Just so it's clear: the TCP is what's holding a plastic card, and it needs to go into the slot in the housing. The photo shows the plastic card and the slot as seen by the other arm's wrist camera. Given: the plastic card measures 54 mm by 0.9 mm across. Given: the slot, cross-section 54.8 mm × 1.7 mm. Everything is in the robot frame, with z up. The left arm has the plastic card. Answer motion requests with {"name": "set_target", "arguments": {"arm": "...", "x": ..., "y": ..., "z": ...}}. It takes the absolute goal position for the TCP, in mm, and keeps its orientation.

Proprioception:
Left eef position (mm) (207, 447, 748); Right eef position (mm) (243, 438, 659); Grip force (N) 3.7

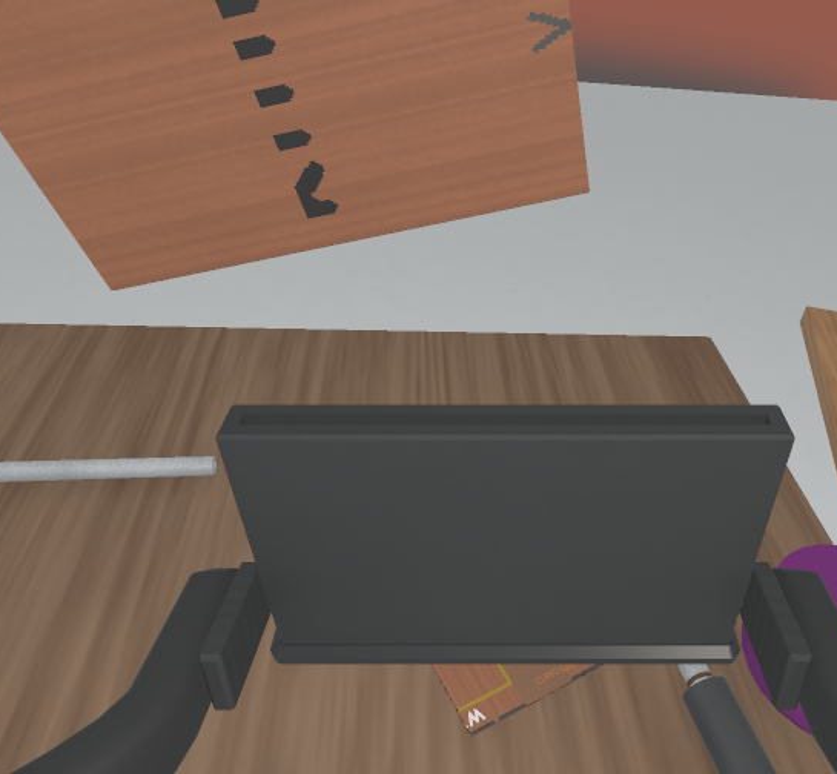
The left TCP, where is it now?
(207, 447, 748)

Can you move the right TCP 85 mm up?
{"name": "set_target", "arguments": {"arm": "right", "x": 243, "y": 438, "z": 744}}
